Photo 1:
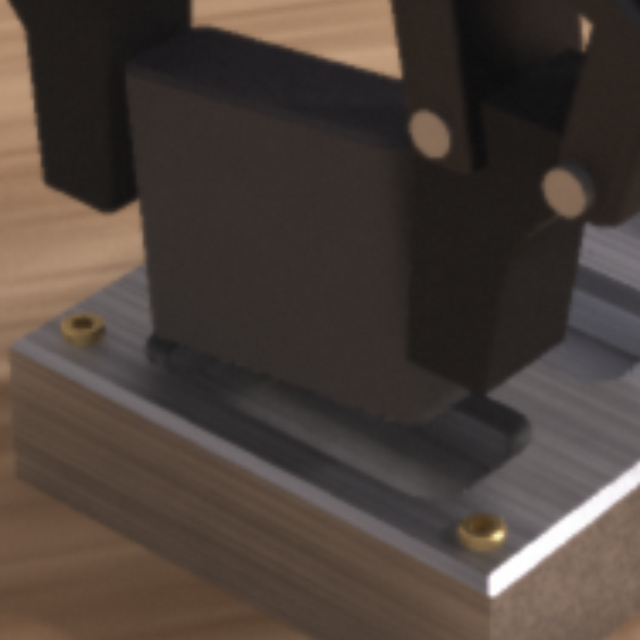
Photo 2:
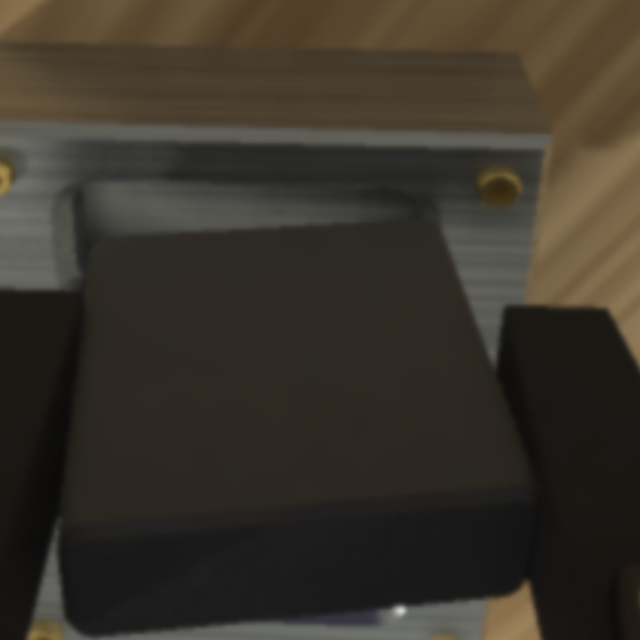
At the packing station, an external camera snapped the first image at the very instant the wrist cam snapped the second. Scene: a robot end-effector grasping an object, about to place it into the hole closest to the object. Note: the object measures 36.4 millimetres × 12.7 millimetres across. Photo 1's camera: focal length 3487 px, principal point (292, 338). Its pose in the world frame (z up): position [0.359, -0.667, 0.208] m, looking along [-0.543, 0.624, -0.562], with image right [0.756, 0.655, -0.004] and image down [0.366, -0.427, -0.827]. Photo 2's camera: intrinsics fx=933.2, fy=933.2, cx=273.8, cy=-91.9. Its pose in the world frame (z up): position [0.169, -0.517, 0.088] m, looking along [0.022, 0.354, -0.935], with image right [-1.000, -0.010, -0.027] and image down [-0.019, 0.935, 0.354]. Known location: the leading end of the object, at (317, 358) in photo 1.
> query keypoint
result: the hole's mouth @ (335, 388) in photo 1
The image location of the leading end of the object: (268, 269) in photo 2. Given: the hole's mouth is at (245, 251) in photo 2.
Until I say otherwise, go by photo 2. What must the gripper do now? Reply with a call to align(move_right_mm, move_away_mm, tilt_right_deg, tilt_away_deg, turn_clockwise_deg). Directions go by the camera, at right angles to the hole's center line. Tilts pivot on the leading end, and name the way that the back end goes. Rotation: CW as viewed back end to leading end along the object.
align(-2.6, 0.0, -7, -1, 0)
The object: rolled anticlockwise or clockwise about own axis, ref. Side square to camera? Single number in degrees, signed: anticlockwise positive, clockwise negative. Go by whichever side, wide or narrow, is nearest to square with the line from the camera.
-6
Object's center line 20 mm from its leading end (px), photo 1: (302, 178)
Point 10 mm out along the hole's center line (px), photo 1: (335, 305)
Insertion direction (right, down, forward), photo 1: [0.00, 0.83, 0.56]
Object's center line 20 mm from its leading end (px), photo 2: (289, 442)
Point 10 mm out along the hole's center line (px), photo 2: (239, 323)
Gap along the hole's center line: 2 mm
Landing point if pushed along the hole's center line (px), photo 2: (269, 253)
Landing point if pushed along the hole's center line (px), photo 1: (317, 378)
